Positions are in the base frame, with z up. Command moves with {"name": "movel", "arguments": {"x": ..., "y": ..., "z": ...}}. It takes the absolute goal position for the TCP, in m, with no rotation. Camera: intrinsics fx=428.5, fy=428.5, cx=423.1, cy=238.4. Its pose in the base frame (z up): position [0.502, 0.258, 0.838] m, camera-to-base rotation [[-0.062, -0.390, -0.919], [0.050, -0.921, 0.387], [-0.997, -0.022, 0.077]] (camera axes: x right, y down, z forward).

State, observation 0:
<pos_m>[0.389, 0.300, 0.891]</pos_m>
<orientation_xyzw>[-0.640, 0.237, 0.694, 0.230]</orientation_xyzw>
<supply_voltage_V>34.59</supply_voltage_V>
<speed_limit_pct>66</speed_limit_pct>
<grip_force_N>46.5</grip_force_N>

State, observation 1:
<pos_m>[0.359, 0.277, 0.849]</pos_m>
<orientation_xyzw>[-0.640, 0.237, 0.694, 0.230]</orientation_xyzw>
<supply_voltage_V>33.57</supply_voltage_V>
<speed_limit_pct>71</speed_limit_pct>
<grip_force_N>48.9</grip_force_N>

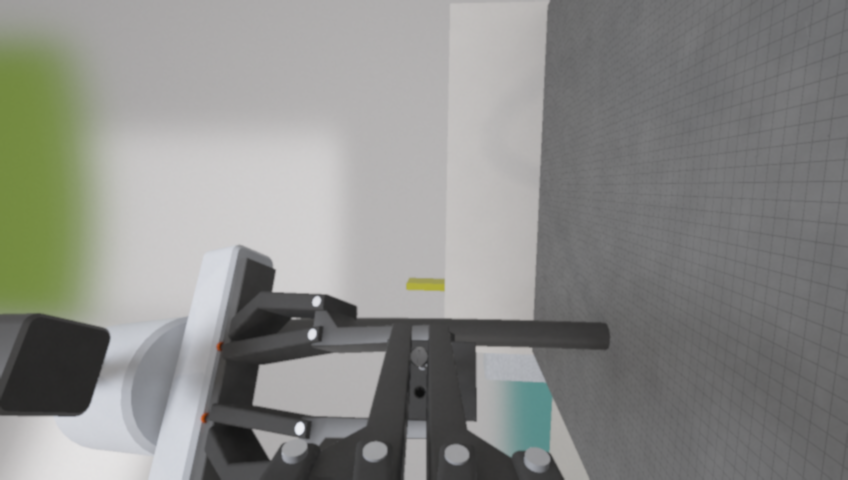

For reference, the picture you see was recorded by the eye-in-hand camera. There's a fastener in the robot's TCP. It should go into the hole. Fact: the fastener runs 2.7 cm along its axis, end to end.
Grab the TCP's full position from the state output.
[0.359, 0.277, 0.849]

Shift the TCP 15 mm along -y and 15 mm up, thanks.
{"name": "movel", "arguments": {"x": 0.359, "y": 0.262, "z": 0.864}}

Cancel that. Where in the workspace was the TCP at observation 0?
[0.389, 0.300, 0.891]

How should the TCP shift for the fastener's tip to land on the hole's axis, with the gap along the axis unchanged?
{"name": "movel", "arguments": {"x": 0.359, "y": 0.268, "z": 0.850}}
